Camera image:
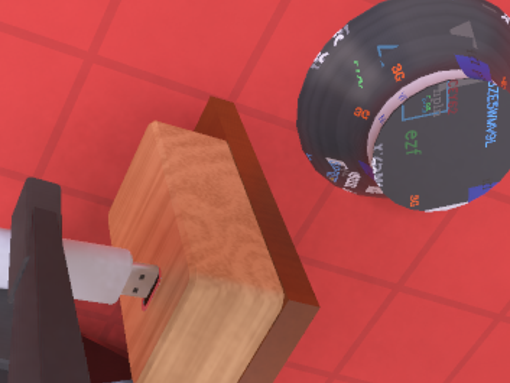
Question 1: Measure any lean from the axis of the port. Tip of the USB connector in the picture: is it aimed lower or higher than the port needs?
higher
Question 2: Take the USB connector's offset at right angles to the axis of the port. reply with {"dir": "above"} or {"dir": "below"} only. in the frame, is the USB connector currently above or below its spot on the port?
{"dir": "above"}
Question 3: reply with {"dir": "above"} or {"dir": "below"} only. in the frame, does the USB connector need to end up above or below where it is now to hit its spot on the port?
{"dir": "below"}
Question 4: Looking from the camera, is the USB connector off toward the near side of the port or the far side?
Near side
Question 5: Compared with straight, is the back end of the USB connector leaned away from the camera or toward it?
Toward the camera
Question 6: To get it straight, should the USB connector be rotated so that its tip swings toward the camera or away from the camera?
Toward the camera
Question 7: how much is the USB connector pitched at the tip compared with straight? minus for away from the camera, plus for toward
-5°
